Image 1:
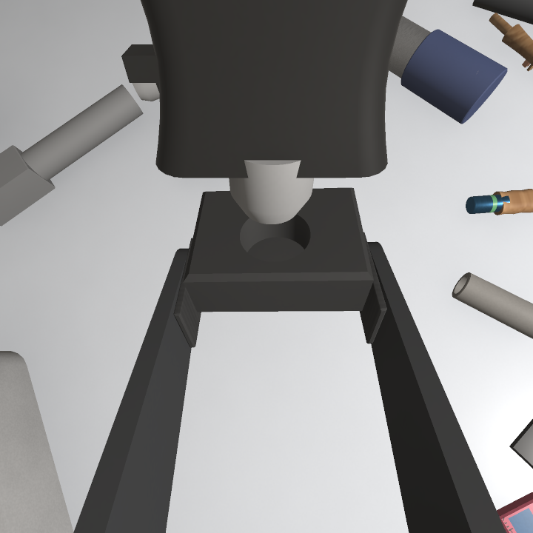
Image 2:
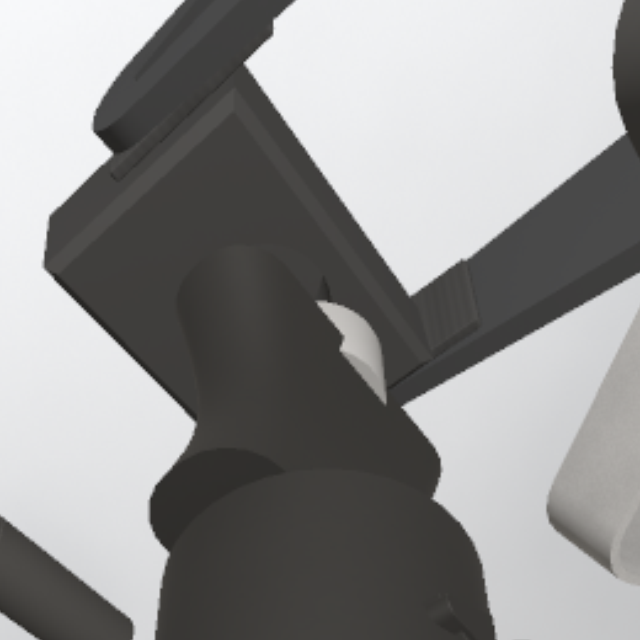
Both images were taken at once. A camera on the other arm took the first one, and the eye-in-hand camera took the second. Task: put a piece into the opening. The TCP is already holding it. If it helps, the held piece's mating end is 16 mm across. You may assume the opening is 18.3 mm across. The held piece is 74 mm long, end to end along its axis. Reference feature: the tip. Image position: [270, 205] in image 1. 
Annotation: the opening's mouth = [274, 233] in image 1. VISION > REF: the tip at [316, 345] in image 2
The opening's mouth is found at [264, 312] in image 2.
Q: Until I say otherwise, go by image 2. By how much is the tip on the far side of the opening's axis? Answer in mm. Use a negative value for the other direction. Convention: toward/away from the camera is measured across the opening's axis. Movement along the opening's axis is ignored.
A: -3
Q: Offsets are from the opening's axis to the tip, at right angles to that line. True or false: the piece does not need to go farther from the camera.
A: False
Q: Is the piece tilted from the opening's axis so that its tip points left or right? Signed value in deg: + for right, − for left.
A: 5
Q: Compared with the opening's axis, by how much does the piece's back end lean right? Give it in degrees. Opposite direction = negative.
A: -5
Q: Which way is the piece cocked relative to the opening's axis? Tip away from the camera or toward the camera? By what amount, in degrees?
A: away, 1°
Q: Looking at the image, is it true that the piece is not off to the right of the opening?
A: No
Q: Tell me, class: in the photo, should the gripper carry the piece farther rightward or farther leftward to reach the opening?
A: It should carry it farther leftward.
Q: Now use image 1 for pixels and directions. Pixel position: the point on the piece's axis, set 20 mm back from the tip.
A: [272, 105]
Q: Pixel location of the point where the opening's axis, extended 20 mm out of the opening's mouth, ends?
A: [271, 168]
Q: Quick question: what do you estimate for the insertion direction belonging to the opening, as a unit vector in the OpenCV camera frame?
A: [0.05, 0.60, 0.80]
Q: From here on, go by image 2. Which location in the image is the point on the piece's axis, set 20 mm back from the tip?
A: [318, 440]
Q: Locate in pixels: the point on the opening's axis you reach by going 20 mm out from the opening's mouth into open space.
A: [275, 395]
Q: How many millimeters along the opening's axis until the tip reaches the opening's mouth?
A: 16 mm
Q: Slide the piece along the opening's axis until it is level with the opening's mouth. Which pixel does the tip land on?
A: [304, 282]
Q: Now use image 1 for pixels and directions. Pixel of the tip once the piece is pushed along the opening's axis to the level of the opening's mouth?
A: [273, 253]
